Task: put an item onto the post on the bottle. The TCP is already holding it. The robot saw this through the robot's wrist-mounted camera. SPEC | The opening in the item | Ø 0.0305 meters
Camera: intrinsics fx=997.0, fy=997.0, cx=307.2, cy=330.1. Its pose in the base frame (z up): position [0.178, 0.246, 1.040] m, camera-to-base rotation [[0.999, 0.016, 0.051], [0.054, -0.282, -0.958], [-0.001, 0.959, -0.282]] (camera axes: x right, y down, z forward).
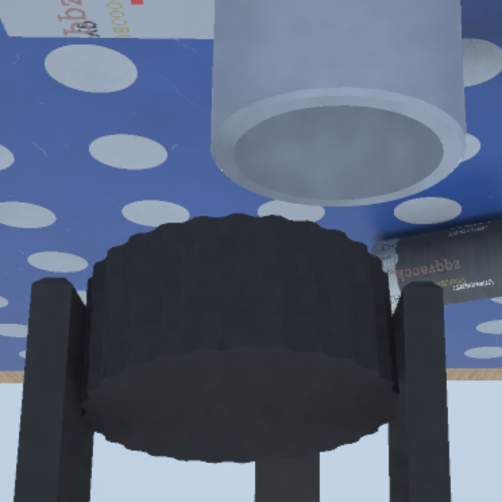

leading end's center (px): (239, 294)
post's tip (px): (338, 157)
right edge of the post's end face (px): (459, 158)
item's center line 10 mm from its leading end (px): (241, 372)
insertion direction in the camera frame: [0.00, -0.96, 0.28]
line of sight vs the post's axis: 64 deg
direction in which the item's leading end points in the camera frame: [-0.05, -0.90, 0.43]
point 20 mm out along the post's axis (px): (339, 323)
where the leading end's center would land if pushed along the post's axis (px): (242, 179)
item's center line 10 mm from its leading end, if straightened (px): (237, 377)
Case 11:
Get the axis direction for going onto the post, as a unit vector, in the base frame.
[0.00, 0.00, -1.00]
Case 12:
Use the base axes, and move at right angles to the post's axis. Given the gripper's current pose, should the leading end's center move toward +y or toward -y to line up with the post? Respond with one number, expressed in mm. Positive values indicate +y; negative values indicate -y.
6.6
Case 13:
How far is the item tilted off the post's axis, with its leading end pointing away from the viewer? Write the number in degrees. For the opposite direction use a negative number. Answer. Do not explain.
9
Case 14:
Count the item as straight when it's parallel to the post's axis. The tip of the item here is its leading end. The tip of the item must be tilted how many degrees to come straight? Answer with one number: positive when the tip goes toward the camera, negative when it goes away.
+9°
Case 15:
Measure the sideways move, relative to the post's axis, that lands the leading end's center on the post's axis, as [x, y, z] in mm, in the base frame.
[11.1, 6.6, 0.0]
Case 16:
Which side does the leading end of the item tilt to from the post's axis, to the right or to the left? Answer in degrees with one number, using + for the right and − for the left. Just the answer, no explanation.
-3
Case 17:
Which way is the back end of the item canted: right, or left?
It's canted right.
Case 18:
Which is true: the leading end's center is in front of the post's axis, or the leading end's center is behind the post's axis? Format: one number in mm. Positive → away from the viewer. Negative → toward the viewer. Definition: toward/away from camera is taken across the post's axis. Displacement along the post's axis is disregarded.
6.3
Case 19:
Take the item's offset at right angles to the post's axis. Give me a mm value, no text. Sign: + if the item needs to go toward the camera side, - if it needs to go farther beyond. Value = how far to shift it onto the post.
6.3
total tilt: 10 deg
